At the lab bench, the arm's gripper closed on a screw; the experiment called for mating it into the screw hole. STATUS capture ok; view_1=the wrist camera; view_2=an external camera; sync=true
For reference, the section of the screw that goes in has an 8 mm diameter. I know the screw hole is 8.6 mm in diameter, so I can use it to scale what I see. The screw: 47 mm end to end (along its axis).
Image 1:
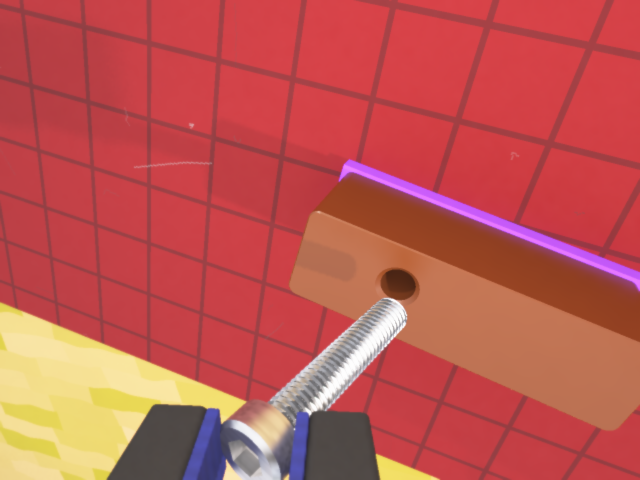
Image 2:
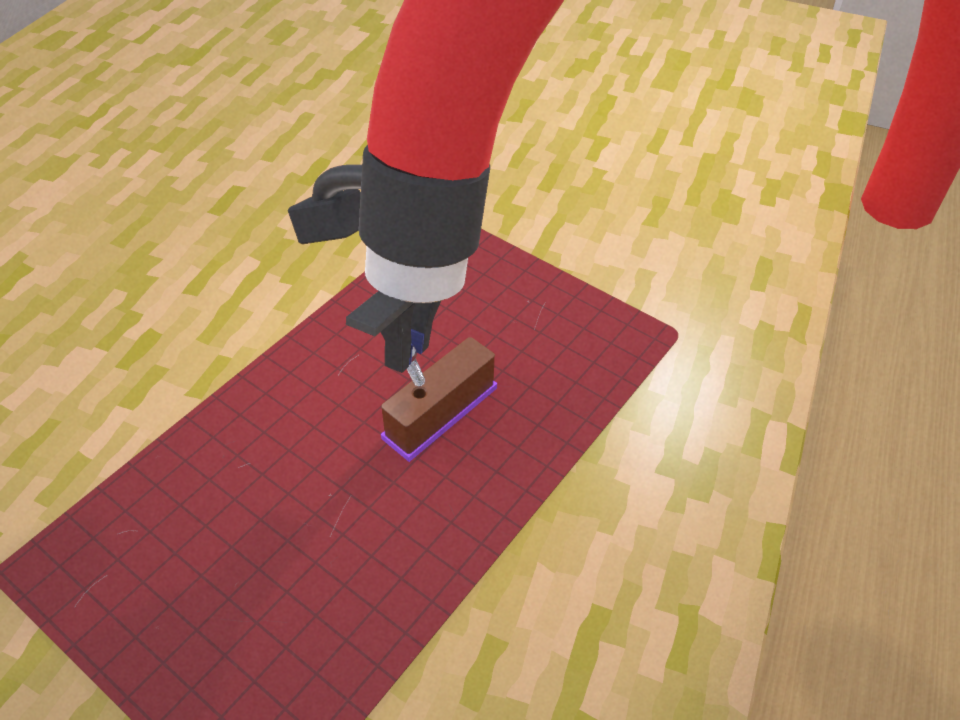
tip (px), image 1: (391, 312)
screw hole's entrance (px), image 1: (397, 287)
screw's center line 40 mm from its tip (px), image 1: (274, 429)
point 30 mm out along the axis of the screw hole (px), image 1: (369, 367)
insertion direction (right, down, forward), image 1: [0.31, -0.42, 0.85]
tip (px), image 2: (419, 381)
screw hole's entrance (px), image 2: (419, 392)
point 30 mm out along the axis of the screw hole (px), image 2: (417, 363)
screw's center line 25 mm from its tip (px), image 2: (411, 365)
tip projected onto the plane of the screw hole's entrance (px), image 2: (420, 391)
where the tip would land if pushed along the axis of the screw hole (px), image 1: (400, 287)

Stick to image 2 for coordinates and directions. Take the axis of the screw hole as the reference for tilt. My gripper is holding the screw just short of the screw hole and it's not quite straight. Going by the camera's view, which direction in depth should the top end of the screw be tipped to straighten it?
Away from the camera

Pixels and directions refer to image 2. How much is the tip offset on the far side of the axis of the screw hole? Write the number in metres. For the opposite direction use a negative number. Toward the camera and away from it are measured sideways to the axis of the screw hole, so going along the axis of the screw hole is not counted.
+0.0007

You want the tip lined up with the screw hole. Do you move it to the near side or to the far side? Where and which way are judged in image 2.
near side
